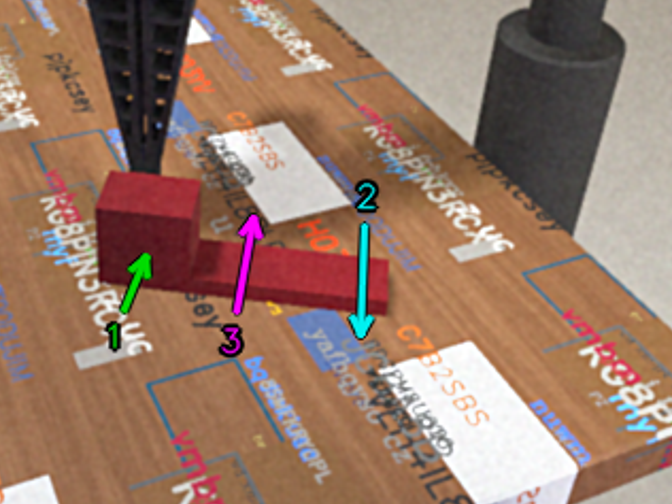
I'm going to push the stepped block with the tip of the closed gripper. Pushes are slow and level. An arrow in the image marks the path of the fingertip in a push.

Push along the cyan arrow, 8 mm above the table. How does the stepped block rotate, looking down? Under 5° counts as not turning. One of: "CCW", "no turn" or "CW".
CW

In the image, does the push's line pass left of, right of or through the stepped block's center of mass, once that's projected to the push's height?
Right of it

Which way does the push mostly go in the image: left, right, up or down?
down

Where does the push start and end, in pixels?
From (364, 226) to (360, 334)
